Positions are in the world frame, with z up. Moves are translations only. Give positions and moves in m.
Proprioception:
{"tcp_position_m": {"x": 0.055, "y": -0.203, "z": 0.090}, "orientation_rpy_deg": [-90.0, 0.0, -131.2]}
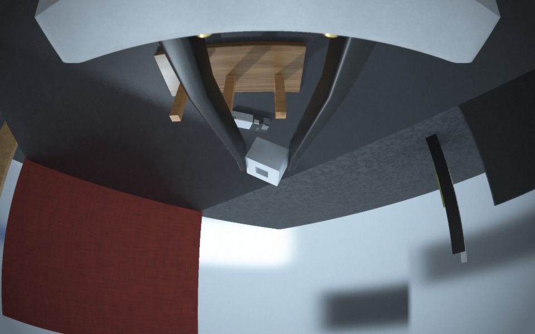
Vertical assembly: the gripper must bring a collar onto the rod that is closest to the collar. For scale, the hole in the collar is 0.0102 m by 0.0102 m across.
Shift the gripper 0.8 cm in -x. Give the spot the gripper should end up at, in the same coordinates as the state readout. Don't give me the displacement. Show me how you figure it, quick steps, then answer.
Now at {"x": 0.055, "y": -0.203, "z": 0.090}
Move by {"x": -0.008, "y": 0.000, "z": 0.000}
x: 0.055 - 0.008 = 0.047
y: -0.203 + 0.000 = -0.203
z: 0.090 + 0.000 = 0.090
=> {"x": 0.047, "y": -0.203, "z": 0.090}
